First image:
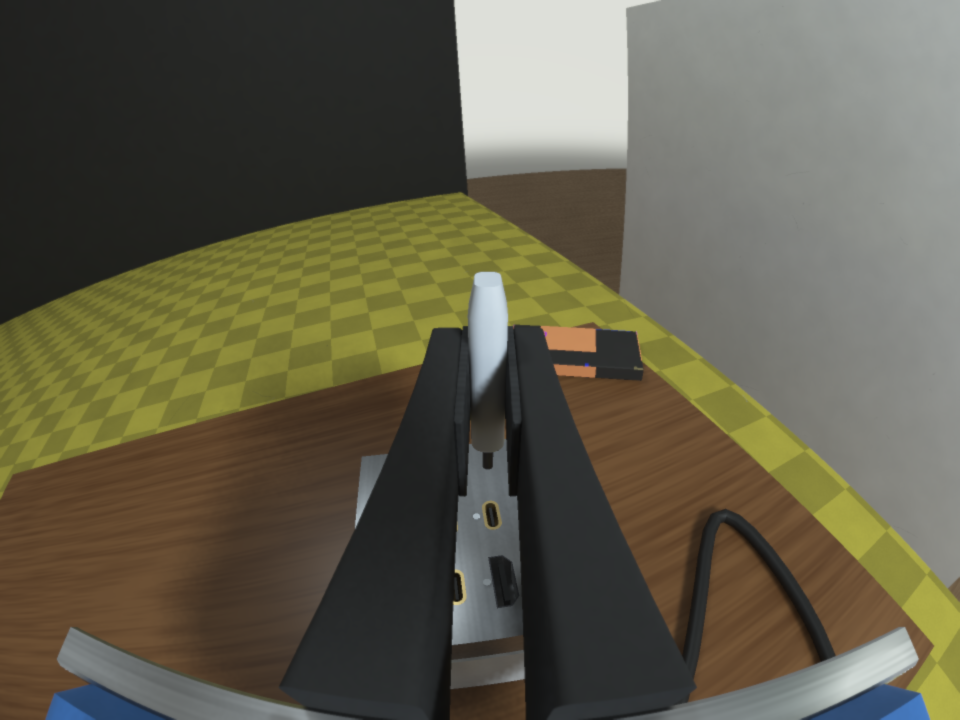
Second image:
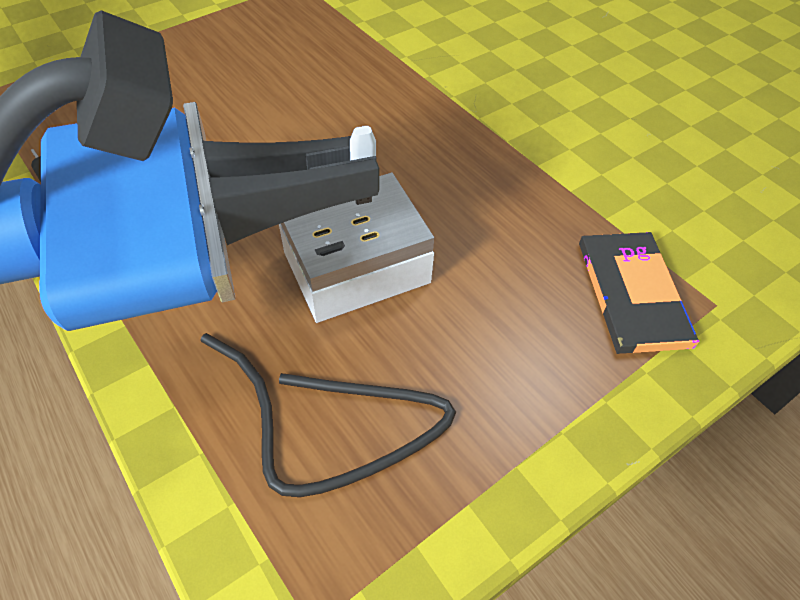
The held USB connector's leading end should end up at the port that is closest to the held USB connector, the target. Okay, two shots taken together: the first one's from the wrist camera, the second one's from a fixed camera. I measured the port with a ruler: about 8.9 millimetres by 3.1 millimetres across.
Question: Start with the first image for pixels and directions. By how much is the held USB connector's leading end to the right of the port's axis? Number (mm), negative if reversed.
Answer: +0.2
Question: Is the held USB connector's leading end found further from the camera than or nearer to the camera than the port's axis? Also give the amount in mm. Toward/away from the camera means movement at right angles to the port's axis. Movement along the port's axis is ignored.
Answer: nearer, 2.6 mm
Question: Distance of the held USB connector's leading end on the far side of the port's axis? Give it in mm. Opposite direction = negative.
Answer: -2.6
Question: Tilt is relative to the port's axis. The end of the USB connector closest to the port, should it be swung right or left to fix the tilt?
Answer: It should be swung right.
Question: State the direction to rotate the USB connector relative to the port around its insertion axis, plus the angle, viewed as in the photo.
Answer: counterclockwise, 7.9°
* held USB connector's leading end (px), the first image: [487, 457]
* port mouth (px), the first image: [491, 514]
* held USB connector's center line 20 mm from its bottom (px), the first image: [487, 391]
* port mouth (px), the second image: [369, 236]
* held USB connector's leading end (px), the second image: [363, 202]
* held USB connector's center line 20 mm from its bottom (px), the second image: [363, 172]
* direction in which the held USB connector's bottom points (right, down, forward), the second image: [-0.03, 0.54, 0.84]
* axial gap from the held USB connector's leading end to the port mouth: 26.2 mm
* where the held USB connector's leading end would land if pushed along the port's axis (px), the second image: [365, 238]
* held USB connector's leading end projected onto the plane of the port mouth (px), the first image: [493, 522]
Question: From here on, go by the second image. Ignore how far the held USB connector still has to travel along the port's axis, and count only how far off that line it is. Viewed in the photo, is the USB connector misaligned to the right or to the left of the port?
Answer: Left
